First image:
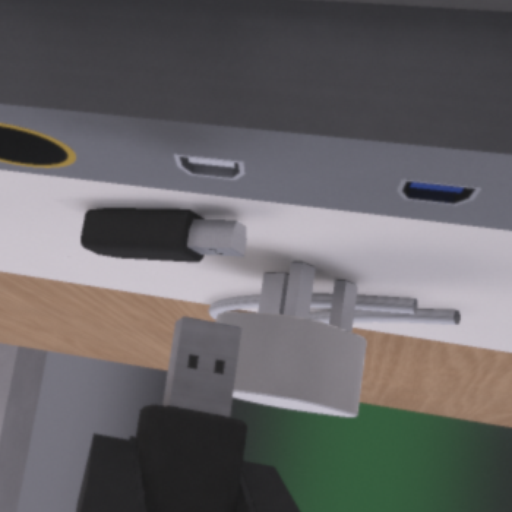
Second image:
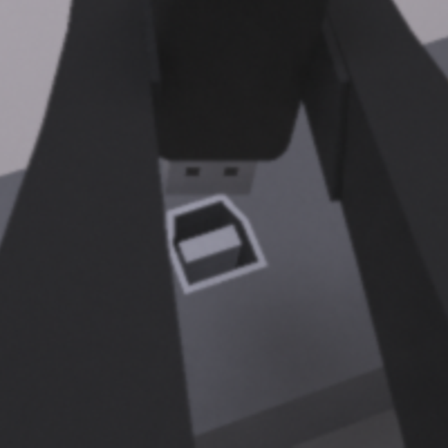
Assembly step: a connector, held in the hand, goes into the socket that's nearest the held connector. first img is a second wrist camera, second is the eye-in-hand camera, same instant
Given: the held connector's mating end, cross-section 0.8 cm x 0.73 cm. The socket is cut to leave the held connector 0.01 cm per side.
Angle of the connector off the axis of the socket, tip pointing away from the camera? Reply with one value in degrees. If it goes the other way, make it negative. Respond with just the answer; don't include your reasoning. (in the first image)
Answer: 2
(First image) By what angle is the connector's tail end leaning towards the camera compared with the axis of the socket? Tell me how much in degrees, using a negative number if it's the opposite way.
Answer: 2
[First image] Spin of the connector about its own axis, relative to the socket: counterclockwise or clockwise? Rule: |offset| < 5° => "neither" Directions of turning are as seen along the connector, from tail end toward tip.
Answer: Clockwise
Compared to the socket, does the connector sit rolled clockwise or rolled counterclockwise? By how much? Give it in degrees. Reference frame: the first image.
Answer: Clockwise, 18°
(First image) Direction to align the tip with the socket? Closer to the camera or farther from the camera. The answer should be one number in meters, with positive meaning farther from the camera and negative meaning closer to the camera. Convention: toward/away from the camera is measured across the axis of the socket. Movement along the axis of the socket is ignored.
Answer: 0.0009
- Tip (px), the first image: (205, 324)
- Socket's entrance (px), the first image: (210, 167)
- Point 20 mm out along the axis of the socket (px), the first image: (187, 306)
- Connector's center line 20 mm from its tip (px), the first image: (183, 475)
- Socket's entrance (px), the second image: (210, 240)
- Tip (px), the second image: (204, 159)
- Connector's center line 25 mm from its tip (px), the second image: (226, 31)
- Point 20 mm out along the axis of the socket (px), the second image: (227, 155)
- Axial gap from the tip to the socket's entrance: 0.0222 m
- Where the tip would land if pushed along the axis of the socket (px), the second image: (188, 254)
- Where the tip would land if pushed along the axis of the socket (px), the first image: (230, 168)
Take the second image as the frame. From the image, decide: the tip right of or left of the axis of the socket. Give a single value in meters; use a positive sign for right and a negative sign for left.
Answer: -0.0021
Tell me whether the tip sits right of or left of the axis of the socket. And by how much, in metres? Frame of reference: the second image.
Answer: Left, 0.0021 m
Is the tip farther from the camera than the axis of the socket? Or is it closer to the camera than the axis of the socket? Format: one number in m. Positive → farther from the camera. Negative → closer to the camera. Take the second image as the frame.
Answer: -0.0021
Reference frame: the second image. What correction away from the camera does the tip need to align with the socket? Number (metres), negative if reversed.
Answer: 0.0021
